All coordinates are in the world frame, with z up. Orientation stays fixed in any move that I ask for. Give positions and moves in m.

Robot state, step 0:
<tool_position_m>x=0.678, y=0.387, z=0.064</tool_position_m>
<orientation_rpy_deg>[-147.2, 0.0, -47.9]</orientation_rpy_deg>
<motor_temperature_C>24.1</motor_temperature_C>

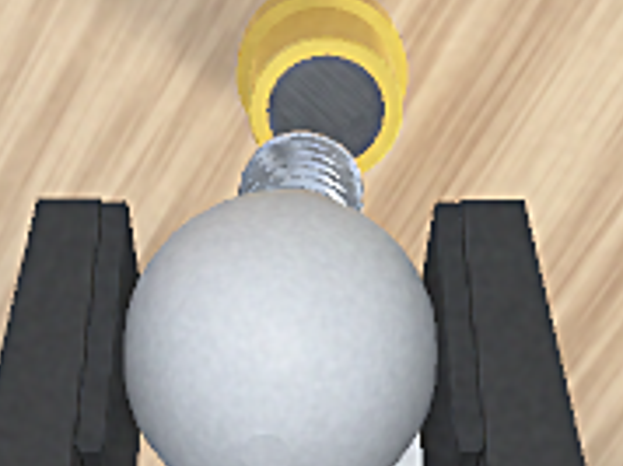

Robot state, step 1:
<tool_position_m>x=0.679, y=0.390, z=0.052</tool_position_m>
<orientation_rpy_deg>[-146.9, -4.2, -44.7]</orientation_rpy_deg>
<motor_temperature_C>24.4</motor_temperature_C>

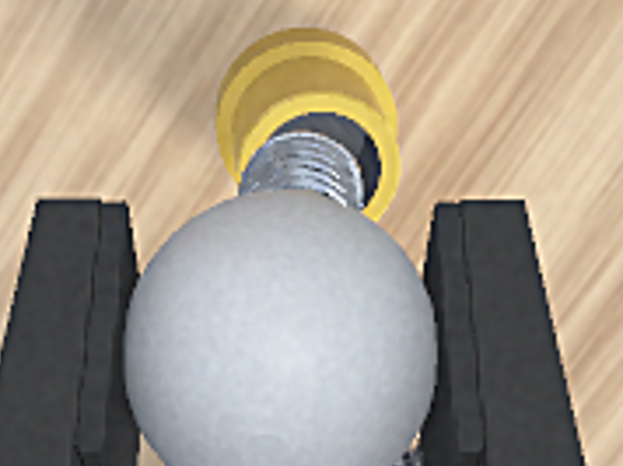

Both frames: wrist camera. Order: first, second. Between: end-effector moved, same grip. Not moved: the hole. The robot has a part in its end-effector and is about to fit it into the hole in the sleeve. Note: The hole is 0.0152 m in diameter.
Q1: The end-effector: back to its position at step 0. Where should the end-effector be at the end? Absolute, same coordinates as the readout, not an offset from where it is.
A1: x=0.678, y=0.387, z=0.064

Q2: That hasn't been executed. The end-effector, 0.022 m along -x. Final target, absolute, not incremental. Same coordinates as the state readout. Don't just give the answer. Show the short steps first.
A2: Now at x=0.679, y=0.390, z=0.052
Move by x=-0.022, y=0.000, z=0.000
x: 0.679 - 0.022 = 0.657
y: 0.390 + 0.000 = 0.390
z: 0.052 + 0.000 = 0.052
Answer: x=0.657, y=0.390, z=0.052

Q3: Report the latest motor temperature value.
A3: 24.4 C
